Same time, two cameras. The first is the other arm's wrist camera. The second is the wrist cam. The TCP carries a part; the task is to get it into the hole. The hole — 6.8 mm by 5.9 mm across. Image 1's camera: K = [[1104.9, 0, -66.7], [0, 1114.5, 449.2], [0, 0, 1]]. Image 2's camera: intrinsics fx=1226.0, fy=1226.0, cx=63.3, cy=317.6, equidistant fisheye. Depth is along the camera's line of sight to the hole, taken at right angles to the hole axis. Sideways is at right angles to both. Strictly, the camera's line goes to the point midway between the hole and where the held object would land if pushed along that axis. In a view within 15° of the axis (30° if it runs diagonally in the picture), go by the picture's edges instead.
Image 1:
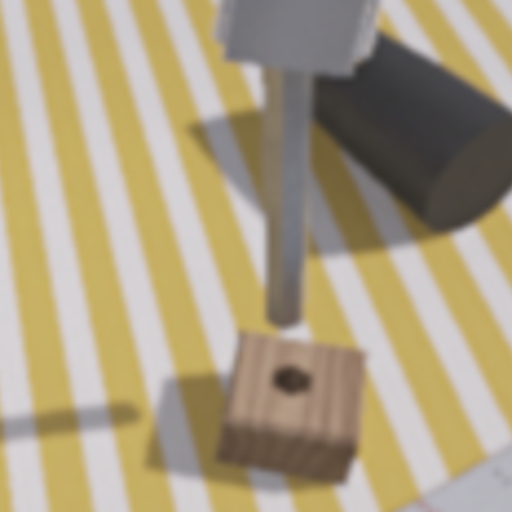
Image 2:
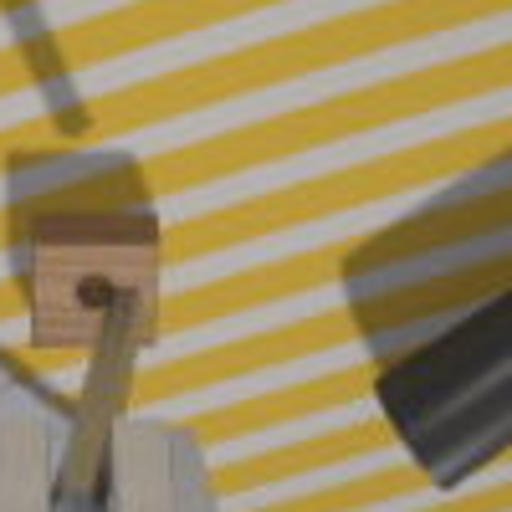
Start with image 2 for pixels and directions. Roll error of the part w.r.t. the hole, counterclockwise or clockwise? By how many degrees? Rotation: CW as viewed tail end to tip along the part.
Hard to tell from this view: somewhere between 14 deg clockwise and 18 deg counterclockwise. I'd look again from closer, or from another side.

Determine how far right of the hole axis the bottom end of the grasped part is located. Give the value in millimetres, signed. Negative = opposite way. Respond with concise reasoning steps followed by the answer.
Tip at [127, 301], hole at [95, 292]
Gap along the axis ≈ 8.1 mm
Pushed straight in, it lands at [124, 276]
Its miss has a component of 30.7 px right
Scale that way ≈ 6.48 px/mm
Offset = 30.7 / 6.48 = 4.7 mm
So: 4.7

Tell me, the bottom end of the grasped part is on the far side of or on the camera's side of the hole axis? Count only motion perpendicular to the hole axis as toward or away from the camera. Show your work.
Image 2: tip at [127, 301], hole at [95, 292]
Image 1: tip at [285, 317], hole at [291, 380]
Let g be the gap along the axis, d the offset away from image 2's camera, and s the offset to the right in image 2
s ≈ 4.7 mm
In image 2 it looks 1.7 mm out along the axis: 0.48 g + 0.88 d - 0.02 s = 1.7
In image 1 it looks 8.7 mm out along the axis: 0.7 g + 0.12 d + 0.7 s = 8.7
Solving: g = 8.1 mm, d = -2.4 mm
So: camera's side

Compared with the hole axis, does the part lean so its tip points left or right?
right

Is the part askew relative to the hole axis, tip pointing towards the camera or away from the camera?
away

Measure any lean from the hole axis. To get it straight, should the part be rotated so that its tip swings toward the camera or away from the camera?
Toward the camera
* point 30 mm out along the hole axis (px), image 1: [333, 223]
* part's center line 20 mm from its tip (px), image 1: [285, 221]
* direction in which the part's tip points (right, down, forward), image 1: [0.25, 0.55, 0.79]
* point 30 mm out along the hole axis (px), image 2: [100, 399]
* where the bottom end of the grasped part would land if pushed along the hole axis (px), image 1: [276, 356]

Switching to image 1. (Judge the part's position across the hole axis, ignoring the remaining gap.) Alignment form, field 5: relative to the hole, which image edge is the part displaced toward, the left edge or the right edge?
Left edge
